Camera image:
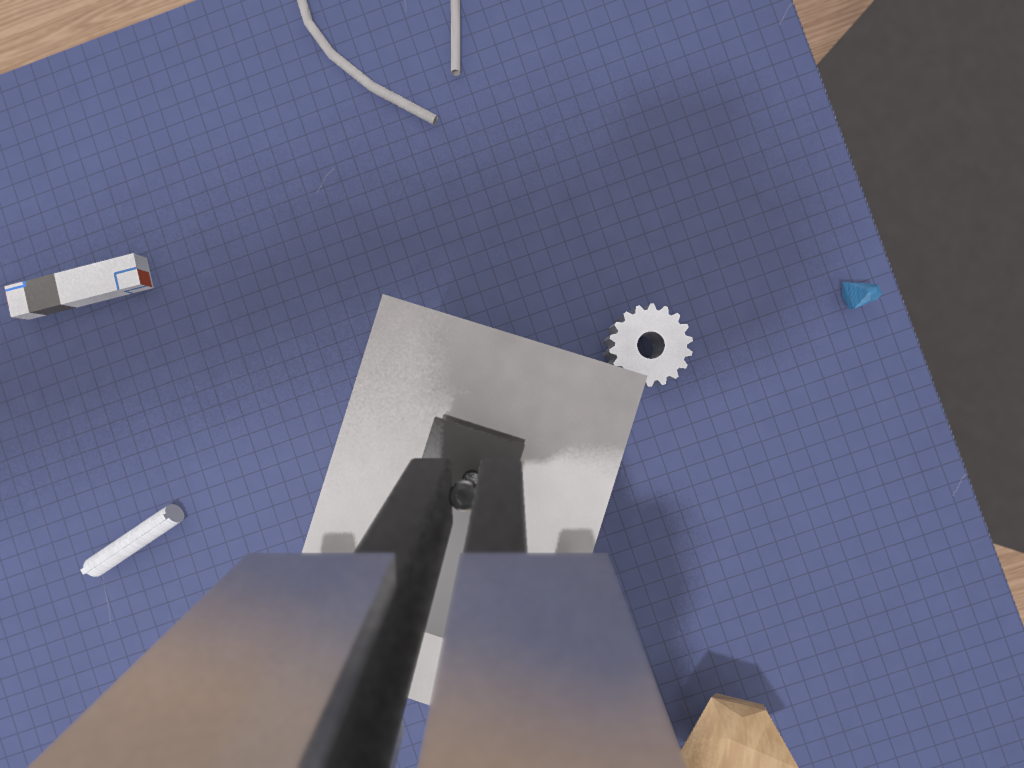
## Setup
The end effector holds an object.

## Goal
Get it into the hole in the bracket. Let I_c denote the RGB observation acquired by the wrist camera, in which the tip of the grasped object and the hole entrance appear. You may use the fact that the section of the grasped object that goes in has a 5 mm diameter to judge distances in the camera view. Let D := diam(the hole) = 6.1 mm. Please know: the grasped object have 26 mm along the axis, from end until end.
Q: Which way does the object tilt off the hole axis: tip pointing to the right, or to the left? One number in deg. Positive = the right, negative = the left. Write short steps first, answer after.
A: Tip at (472, 480)
20 mm back along its center line: (466, 492)
If it were straight, that would be at (463, 494)
The difference has a component of 2.8 px to the right
At about 3.77 px/mm, that's 2.8 / 3.77 = 0.7 mm
Its back end leans asin(0.7 / 20) = 2° that way, so its tip points to the left
So: -2
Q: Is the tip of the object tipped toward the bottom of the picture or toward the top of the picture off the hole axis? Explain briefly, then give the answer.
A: Tip at (472, 480)
20 mm back along its center line: (466, 492)
If it were straight, that would be at (463, 494)
The difference has a component of 2.5 px toward the top of the picture
At about 3.8 px/mm, that's 2.5 / 3.8 = 0.7 mm
Its back end leans asin(0.7 / 20) = 2° that way, so its tip points toward the bottom of the picture
So: down
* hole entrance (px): (471, 479)
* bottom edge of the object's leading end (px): (472, 488)
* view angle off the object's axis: 10°
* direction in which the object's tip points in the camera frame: [0.00, 0.05, 1.00]
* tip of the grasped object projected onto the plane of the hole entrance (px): (472, 480)
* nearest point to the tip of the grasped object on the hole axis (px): (471, 479)
